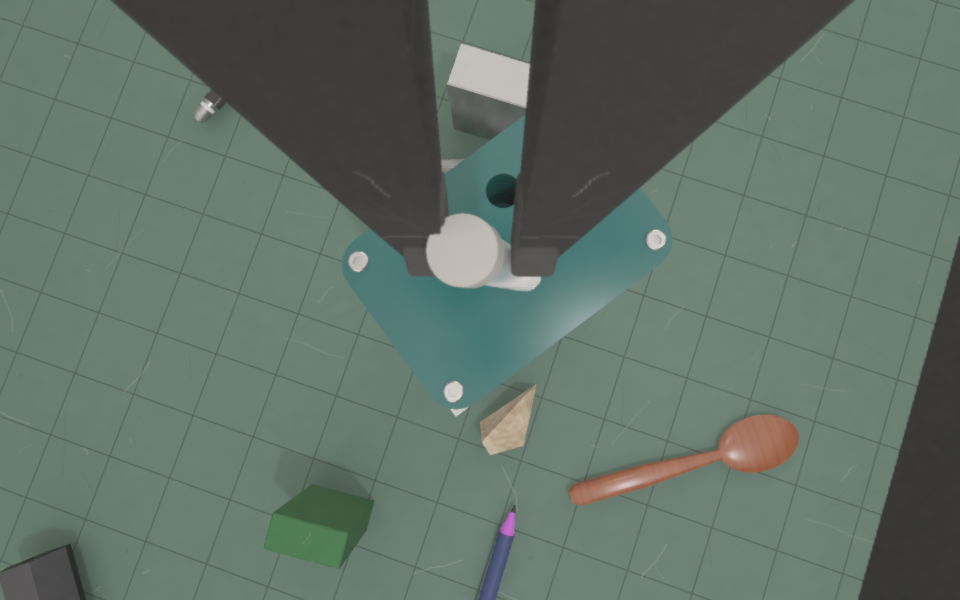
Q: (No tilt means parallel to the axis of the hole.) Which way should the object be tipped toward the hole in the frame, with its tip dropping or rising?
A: dropping
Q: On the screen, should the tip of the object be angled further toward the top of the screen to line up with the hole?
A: No
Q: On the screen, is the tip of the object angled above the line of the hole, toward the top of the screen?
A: Yes
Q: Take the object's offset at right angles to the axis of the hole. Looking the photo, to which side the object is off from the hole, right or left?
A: Right
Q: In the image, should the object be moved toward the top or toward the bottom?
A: Top
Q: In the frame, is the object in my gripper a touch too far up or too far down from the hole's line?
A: down
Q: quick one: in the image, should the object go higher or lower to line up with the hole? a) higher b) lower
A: a
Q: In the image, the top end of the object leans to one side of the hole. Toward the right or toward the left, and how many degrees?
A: Toward the left, 11°
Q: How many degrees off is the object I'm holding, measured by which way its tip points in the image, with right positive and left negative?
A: 11°
